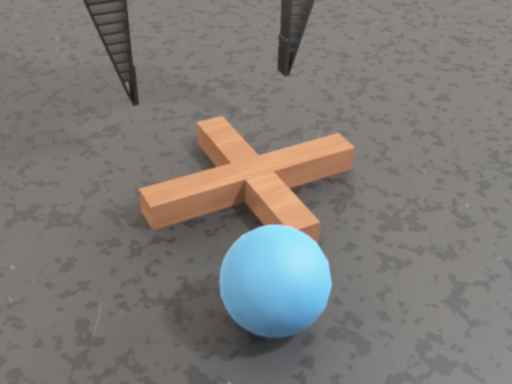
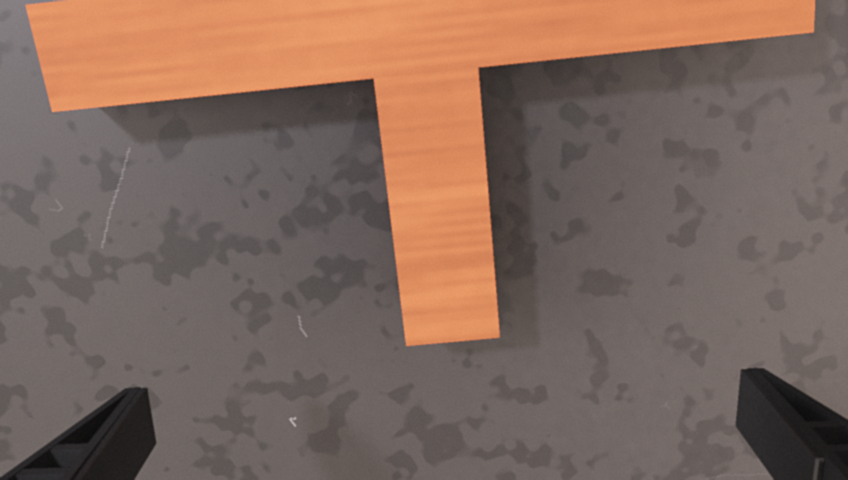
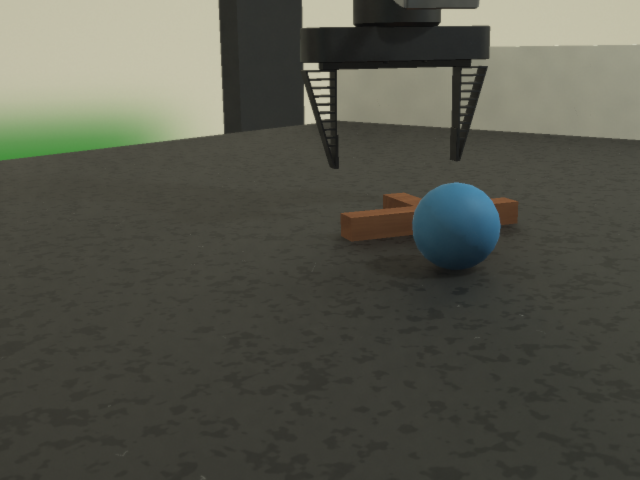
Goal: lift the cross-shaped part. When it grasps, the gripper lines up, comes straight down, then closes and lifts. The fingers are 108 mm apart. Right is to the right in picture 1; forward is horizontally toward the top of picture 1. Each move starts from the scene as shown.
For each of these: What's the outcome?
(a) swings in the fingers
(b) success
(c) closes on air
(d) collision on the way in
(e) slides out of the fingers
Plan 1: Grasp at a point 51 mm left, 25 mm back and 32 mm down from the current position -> d
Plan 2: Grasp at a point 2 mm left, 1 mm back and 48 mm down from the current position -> d
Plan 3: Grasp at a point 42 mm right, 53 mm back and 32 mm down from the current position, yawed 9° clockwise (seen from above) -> d
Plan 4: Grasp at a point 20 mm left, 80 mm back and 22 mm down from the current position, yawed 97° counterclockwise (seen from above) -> c
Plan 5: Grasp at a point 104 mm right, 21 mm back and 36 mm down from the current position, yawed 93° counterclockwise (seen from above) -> c
